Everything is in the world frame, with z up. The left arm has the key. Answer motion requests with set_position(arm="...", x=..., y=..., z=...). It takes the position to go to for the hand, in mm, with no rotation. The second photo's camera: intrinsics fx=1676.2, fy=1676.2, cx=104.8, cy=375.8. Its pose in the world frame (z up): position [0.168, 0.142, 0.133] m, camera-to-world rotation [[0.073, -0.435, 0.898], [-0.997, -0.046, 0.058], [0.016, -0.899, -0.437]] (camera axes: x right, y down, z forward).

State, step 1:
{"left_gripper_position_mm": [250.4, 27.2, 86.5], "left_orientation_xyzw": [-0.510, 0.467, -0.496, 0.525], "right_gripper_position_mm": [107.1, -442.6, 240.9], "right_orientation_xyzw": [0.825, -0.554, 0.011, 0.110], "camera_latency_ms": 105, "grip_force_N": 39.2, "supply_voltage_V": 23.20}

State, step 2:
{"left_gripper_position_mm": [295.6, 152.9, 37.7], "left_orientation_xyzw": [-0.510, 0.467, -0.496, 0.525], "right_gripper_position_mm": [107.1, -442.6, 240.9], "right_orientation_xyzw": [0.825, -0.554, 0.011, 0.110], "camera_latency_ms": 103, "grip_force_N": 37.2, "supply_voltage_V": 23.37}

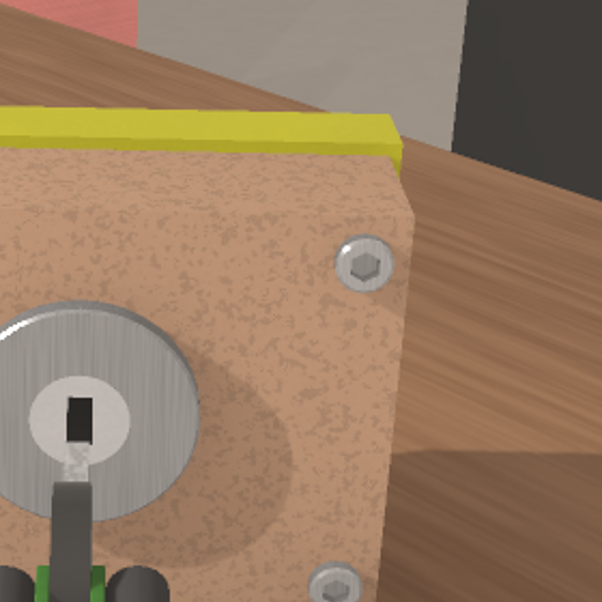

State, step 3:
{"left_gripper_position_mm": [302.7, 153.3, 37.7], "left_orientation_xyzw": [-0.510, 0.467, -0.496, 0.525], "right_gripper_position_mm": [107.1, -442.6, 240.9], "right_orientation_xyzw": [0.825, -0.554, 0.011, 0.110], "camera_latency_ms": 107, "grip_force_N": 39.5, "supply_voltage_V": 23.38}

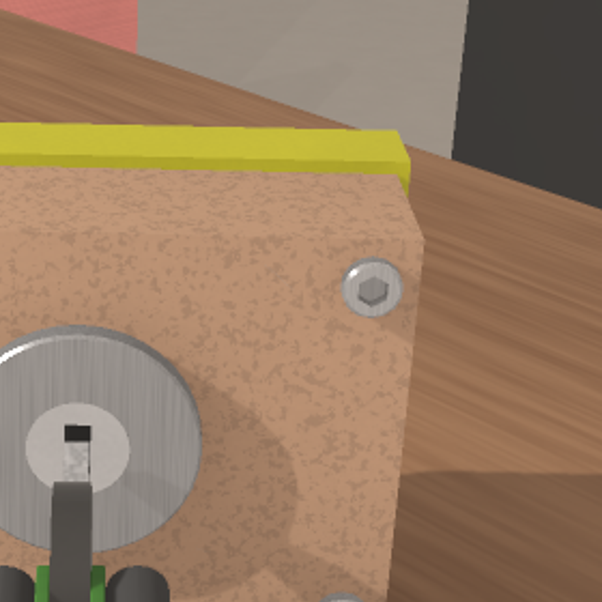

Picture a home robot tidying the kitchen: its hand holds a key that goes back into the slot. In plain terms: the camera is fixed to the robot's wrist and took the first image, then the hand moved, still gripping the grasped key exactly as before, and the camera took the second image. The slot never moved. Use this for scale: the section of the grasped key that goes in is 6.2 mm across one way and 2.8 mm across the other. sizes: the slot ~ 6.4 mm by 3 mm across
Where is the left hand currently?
[302.7, 153.3, 37.7]

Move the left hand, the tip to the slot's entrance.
set_position(arm="left", x=304.4, y=153.4, z=36.8)
